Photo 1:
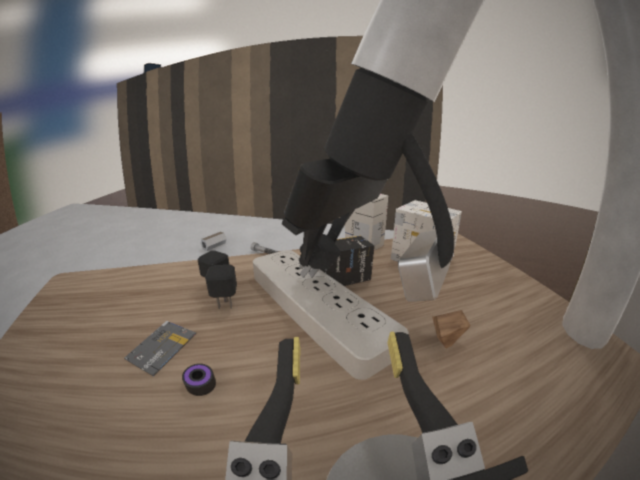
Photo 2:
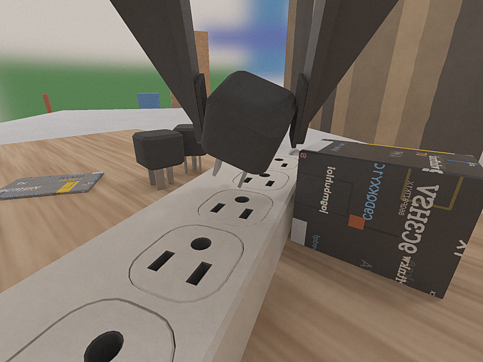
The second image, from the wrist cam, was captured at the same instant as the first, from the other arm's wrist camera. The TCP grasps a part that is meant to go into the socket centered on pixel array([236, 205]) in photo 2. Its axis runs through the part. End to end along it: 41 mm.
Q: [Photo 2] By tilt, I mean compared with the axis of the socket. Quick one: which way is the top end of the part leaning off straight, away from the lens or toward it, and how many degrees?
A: Toward the lens, 32.2°
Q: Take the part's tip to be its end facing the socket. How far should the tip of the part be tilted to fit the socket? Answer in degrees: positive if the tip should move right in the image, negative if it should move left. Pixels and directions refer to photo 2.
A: +12.6°
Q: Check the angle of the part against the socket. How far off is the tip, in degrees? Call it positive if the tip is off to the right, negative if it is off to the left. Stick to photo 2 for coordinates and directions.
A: -12.6°
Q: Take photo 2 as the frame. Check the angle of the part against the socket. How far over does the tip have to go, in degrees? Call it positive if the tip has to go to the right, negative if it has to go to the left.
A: +12.6°
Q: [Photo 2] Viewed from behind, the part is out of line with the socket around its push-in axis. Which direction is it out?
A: Counterclockwise
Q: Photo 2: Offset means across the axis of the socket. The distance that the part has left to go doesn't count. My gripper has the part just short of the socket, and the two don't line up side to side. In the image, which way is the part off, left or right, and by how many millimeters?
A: Left, 1.6 mm
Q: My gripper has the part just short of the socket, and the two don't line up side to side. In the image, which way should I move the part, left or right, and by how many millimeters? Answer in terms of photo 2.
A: Right, 1.6 mm
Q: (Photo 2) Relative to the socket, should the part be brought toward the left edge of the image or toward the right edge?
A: It should be brought toward the right edge.
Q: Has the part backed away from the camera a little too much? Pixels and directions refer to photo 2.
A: Yes
